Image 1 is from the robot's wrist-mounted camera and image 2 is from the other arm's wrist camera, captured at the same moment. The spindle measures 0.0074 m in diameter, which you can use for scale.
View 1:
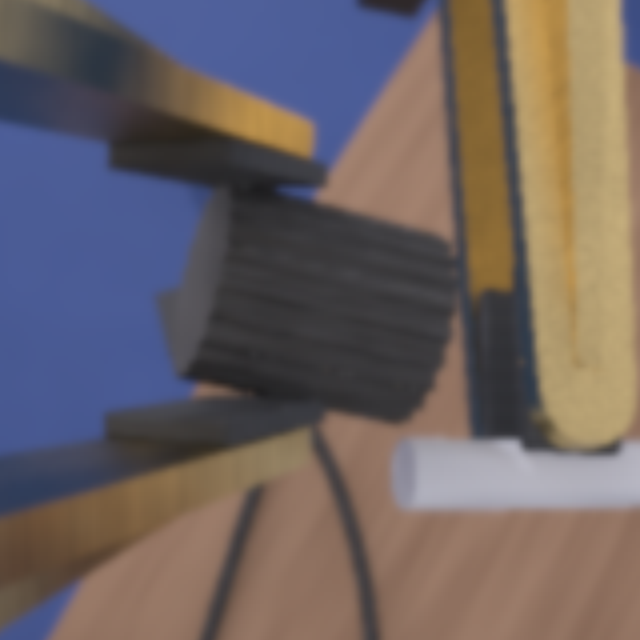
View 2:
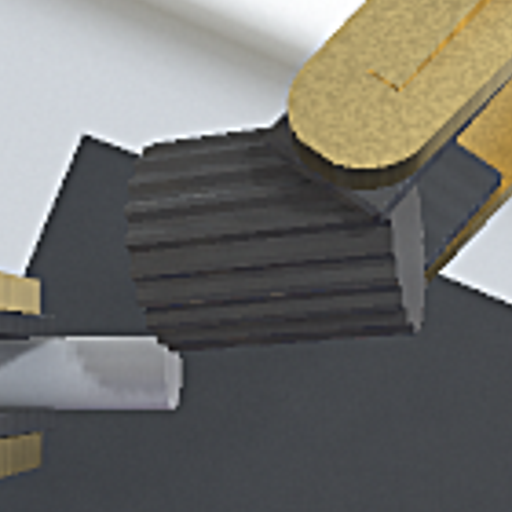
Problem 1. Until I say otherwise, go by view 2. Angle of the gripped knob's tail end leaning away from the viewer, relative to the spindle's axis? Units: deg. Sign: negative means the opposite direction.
-8
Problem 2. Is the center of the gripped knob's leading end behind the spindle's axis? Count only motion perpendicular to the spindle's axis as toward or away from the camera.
no
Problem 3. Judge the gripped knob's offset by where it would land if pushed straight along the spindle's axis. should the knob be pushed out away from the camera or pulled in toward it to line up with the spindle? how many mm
pushed out away from the camera, 11.2 mm
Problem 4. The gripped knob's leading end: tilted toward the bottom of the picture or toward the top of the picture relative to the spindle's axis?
down
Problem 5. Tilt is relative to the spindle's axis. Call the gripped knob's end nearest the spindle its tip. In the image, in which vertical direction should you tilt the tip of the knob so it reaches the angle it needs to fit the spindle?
Up
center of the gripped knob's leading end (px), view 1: (415, 329)
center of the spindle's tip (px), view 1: (403, 473)
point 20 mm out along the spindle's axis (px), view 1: (213, 469)
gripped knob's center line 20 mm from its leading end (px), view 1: (219, 282)
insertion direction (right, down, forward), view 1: [0.90, 0.08, 0.44]
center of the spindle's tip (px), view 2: (173, 371)
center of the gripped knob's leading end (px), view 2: (167, 247)
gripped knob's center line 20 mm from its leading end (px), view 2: (385, 224)
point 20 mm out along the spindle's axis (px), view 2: (372, 369)
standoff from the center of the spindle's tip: 2.1 mm
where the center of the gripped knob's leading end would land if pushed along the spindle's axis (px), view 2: (144, 248)
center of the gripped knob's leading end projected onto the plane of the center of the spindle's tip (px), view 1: (435, 330)
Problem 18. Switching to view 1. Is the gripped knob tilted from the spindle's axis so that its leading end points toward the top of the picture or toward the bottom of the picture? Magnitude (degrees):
down, 9°
